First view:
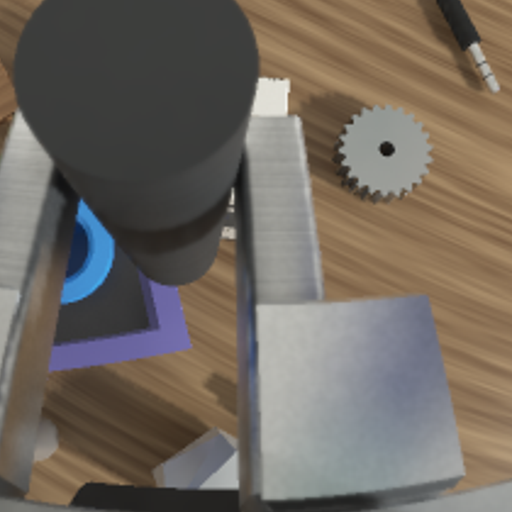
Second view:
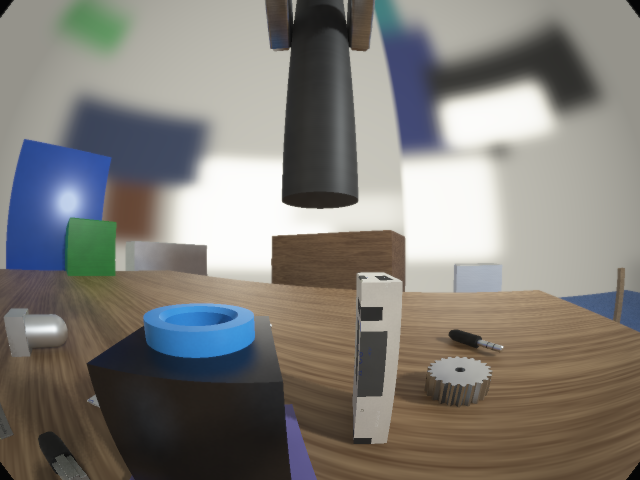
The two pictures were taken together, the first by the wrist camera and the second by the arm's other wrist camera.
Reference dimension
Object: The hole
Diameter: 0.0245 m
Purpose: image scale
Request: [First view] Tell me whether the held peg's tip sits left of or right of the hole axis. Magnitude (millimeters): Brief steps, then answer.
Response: Tip at (173, 243), hole at (51, 244)
Gap along the axis ≈ 37.3 mm
Pushed straight in, it lands at (177, 260)
Its miss has a component of 126.7 px right
Scale that way ≈ 3.04 px/mm
Offset = 126.7 / 3.04 = 41.7 mm
So: right, 41.7 mm
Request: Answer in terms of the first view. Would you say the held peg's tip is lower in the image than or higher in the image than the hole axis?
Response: lower
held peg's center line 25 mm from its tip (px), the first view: (169, 226)
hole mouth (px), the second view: (198, 314)
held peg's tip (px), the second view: (319, 201)
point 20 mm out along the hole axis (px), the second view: (196, 256)
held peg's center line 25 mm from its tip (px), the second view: (319, 129)
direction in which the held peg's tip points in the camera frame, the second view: [0.00, 1.00, -0.06]
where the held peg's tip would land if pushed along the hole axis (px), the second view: (319, 323)
